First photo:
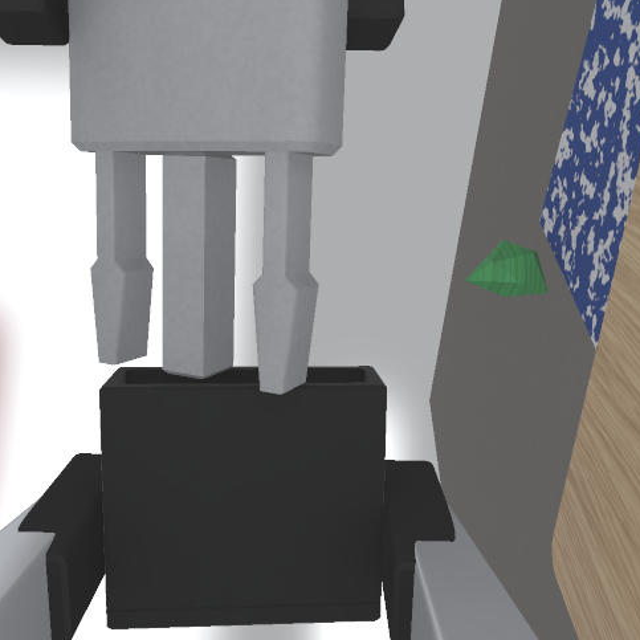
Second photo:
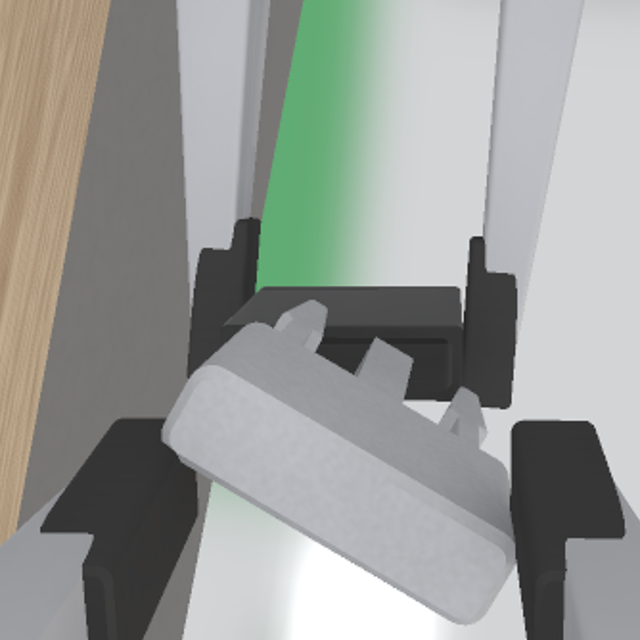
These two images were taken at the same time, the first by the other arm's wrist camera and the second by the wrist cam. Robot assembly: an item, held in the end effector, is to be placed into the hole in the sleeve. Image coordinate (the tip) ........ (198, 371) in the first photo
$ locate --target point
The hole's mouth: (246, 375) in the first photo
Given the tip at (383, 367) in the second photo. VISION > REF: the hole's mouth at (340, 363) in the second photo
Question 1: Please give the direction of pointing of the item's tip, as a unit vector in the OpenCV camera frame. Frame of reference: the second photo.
[0.07, -0.06, 1.00]
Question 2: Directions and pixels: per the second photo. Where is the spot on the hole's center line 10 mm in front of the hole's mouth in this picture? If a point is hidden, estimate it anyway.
(332, 384)
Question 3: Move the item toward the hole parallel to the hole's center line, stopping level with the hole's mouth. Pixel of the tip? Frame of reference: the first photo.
(198, 375)
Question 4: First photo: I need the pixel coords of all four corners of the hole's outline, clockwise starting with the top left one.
(126, 369), (363, 368), (372, 382), (114, 384)
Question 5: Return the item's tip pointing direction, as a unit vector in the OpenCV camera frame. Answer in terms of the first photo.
[-0.03, 0.99, 0.16]
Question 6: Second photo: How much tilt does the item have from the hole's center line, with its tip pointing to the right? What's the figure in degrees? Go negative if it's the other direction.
1.4
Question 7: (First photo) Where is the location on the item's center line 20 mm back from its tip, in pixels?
(199, 206)
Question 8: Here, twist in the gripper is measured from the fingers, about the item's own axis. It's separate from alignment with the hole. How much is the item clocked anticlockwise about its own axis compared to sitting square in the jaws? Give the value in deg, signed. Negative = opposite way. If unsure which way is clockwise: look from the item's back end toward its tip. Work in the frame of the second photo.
-30.1
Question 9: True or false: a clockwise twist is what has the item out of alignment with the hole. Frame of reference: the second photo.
True
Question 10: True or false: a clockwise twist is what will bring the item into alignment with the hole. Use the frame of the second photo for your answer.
False
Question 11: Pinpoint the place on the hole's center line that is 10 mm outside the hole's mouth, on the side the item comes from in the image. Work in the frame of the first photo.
(246, 294)
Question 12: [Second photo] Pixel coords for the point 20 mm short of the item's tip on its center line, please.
(367, 410)
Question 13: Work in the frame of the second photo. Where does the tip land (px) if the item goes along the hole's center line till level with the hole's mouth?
(383, 366)
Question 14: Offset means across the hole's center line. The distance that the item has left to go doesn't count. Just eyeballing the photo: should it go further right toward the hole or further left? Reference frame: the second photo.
It should go further left.
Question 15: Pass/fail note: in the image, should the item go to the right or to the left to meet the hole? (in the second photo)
To the left
